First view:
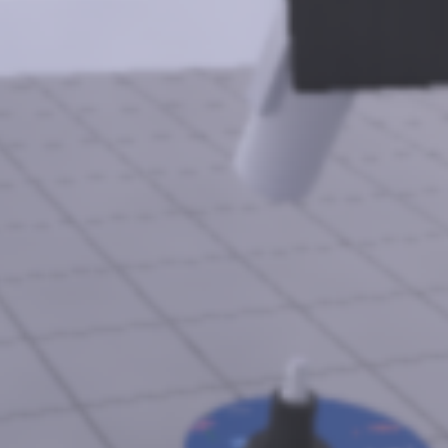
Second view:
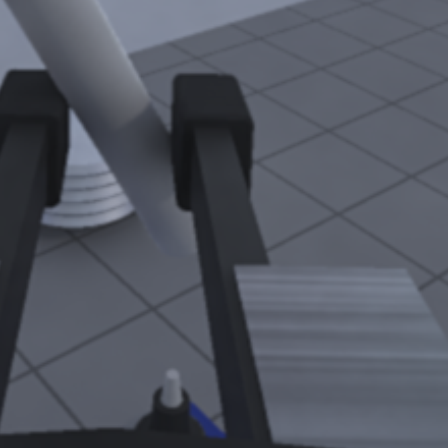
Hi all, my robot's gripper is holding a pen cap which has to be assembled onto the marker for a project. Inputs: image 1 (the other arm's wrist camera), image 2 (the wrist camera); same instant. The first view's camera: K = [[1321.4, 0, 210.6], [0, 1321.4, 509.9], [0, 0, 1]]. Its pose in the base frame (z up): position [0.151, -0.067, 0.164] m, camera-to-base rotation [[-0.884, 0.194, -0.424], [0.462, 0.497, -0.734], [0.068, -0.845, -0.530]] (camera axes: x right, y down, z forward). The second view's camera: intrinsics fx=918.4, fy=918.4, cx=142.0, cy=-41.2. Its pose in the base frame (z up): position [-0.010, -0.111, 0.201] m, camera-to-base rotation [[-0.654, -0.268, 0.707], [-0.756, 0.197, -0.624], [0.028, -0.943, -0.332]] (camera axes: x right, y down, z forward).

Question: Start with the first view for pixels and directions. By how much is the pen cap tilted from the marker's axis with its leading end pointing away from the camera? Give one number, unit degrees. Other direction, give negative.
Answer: 26
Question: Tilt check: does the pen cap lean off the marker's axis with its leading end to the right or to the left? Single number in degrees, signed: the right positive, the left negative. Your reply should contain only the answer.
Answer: -13
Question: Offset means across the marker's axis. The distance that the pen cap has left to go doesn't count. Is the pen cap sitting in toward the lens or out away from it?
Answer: out
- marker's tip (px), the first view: [299, 360]
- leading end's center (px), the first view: [275, 172]
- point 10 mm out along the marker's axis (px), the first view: [307, 283]
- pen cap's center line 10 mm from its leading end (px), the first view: [302, 106]
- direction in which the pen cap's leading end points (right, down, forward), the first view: [-0.25, 0.49, 0.83]
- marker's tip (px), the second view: [172, 374]
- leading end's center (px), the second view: [185, 229]
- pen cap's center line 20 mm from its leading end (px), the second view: [136, 146]
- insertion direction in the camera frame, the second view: [-0.03, 0.94, 0.33]
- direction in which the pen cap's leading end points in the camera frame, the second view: [0.36, 0.74, 0.57]
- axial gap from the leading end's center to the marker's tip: 22.3 mm
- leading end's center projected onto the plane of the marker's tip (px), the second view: [179, 349]
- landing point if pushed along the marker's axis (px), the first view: [258, 349]
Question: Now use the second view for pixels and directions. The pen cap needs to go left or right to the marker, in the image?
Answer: Left
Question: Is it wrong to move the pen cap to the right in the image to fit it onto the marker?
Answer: Yes
